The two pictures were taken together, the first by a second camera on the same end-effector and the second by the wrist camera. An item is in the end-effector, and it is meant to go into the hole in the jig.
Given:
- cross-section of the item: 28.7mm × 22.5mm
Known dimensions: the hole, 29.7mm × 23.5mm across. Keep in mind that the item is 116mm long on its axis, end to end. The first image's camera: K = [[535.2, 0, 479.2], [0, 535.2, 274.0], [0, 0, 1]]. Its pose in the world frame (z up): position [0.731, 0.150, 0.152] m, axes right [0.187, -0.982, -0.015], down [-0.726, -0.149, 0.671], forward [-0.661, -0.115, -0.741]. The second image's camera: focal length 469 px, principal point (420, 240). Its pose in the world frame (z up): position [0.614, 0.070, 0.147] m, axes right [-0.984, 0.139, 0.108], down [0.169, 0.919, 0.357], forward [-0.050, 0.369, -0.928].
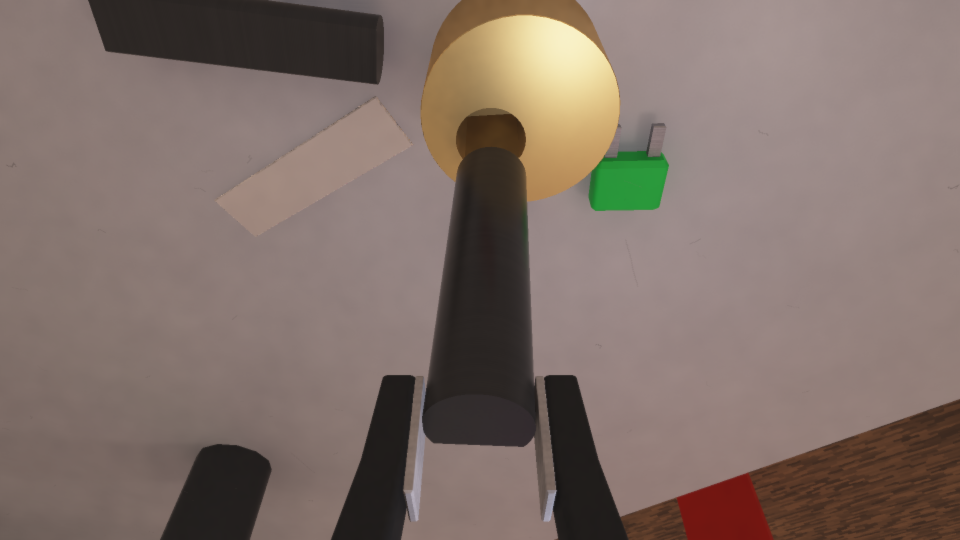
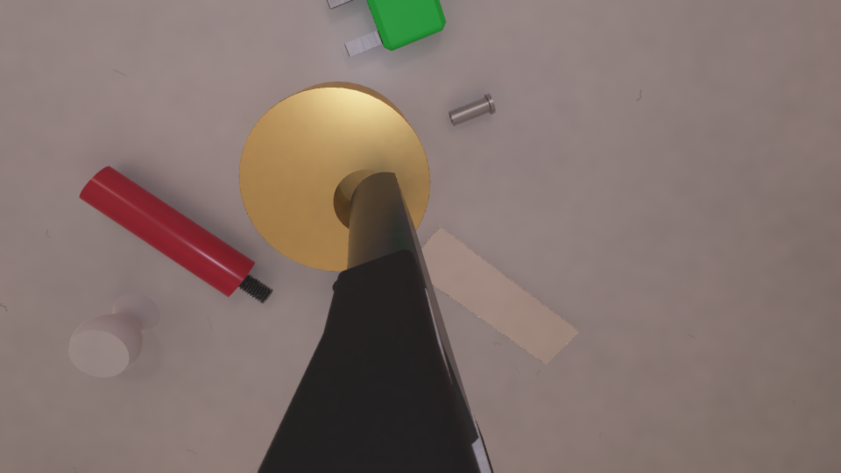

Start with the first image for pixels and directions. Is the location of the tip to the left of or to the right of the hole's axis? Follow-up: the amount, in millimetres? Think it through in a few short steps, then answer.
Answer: Tip at (491, 178), hole at (490, 141)
Gap along the axis ≈ 16.1 mm
Pushed straight in, it lands at (491, 158)
Its miss has a component of 0.4 px to the right
Scale that way ≈ 2.34 px/mm
Offset = 0.4 / 2.34 = 0.2 mm
Answer: Right, 0.2 mm
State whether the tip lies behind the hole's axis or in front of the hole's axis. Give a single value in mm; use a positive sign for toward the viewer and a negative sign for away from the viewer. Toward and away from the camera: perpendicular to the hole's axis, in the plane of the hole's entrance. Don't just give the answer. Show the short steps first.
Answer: The first image: tip at (491, 178), hole at (490, 141)
The second image: tip at (385, 206), hole at (367, 202)
Let g be the gap along the axis, d the offset away from the first image's camera, and s the offset to the right in the first image
s ≈ 0.2 mm
In the first image it looks 14.8 mm out along the axis: 0.47 g + 0.88 d = 14.8
In the second image it looks 7.5 mm across the axis (right is positive): 0.93 d - 0.36 s = 7.5
Solving: g = 16.2 mm, d = 8.1 mm
Answer: -8.1
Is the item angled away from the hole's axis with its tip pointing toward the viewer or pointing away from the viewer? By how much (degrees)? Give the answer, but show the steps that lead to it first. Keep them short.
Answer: Tip at (491, 178)
50 mm back along its center line: (487, 257)
If it were straight, that would be at (491, 256)
The difference has a component of 0.2 px away from the viewer
At about 2.24 px/mm, that's 0.2 / 2.24 = 0.1 mm
Its tail end leans asin(0.1 / 50) = 0° that way
Answer: 0°
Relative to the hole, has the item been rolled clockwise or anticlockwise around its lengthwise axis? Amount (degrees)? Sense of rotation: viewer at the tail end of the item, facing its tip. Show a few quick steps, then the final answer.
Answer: Across its tip, its midline runs from (456, 177) to (526, 178)
Matched to the hole, that would run from (456, 179) to (526, 176)
So it's rolled about 4° clockwise
Answer: Clockwise, 4°
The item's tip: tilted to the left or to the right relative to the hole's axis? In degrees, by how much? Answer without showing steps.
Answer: Right, 2°
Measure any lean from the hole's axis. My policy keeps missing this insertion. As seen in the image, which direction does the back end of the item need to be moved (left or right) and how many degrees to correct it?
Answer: Right, 2 degrees
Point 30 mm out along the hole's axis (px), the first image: (490, 179)
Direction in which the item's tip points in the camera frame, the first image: [0.04, -0.67, 0.74]
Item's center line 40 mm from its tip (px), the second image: (392, 244)
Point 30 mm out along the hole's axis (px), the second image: (367, 224)
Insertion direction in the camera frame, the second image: [-0.11, -0.36, 0.93]
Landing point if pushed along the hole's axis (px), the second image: (384, 195)
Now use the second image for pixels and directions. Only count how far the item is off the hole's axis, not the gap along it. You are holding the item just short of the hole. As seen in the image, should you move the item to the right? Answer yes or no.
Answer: No
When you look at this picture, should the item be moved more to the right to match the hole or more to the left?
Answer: left
